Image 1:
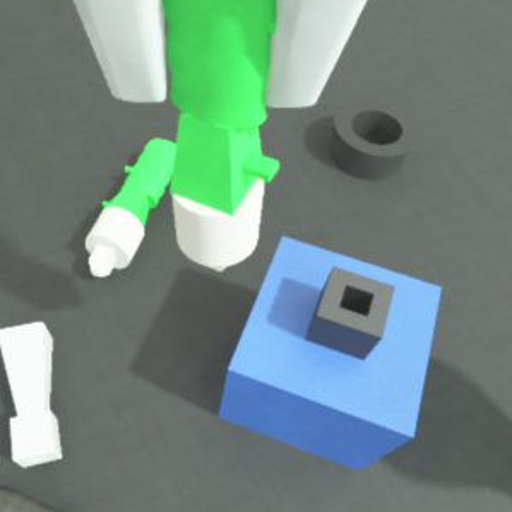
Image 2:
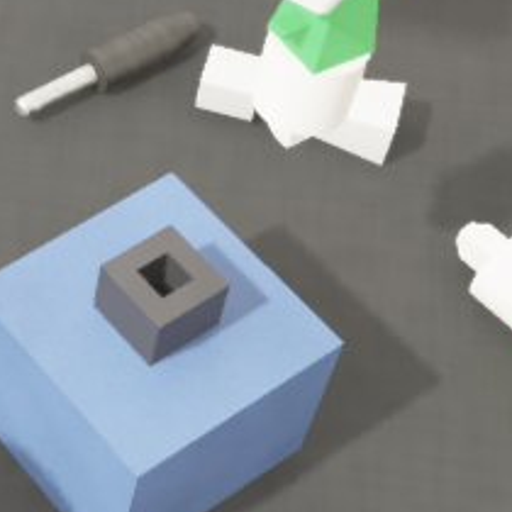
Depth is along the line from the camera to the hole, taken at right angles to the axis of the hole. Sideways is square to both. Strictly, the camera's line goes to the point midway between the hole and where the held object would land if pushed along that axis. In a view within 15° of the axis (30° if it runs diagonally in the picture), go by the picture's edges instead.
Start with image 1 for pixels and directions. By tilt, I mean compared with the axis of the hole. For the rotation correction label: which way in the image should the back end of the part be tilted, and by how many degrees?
Right, 3°
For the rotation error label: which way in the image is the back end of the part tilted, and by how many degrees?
Left, 3°
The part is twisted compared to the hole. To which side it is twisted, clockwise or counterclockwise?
Clockwise
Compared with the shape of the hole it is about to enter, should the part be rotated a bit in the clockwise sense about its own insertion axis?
No
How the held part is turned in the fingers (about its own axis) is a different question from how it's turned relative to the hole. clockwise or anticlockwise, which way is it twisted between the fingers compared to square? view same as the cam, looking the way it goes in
clockwise
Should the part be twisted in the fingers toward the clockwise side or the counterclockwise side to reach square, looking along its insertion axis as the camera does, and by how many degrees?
the counterclockwise side, 26 degrees
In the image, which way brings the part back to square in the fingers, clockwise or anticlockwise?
anticlockwise
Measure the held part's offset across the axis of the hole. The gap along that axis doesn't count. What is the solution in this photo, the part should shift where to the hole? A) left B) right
B
